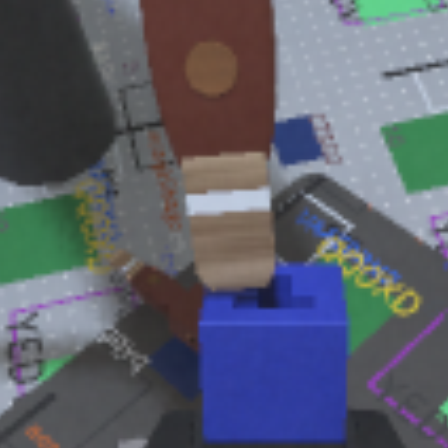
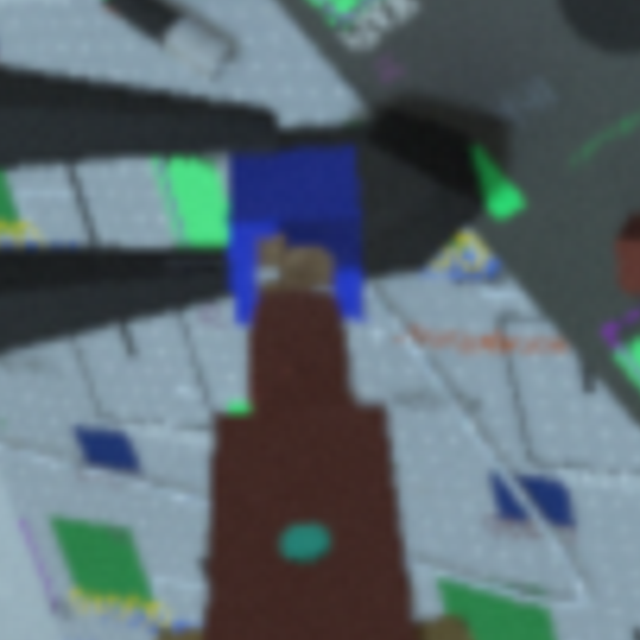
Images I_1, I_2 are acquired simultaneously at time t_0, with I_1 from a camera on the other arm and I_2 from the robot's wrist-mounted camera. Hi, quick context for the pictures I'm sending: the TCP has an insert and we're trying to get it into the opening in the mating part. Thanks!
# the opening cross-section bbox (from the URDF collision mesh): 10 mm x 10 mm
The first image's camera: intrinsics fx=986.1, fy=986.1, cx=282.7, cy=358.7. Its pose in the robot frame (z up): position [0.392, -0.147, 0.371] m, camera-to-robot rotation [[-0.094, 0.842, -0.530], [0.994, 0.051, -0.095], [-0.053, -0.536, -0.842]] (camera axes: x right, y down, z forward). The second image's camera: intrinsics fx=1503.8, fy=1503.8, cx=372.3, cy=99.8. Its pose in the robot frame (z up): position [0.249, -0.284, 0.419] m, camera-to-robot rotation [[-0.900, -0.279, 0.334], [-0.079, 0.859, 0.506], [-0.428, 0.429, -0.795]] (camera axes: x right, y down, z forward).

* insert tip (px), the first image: (240, 277)
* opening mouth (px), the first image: (274, 290)
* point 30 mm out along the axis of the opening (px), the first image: (273, 45)
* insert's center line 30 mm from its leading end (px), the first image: (211, 29)
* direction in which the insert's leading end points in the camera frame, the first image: [0.09, 0.88, 0.47]
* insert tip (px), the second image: (294, 256)
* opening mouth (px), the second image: (297, 273)
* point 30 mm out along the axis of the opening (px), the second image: (302, 428)
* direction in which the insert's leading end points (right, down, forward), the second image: [-0.07, -0.43, 0.90]
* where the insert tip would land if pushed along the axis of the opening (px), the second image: (294, 248)
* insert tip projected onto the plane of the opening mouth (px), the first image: (240, 290)

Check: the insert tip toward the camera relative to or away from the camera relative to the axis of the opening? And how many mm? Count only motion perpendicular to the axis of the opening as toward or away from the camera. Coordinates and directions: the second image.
toward, 4 mm

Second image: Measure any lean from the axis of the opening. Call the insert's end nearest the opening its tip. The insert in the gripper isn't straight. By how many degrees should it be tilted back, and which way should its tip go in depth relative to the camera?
4.9°, tip toward the camera

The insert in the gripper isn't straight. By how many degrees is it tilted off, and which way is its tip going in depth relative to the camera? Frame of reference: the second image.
4.9°, tip away from the camera

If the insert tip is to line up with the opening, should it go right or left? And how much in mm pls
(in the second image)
0 mm

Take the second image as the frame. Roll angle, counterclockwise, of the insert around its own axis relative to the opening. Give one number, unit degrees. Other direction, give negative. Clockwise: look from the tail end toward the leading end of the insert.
-0.4

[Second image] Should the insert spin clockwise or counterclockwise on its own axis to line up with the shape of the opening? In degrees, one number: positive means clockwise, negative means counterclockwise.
-0.4
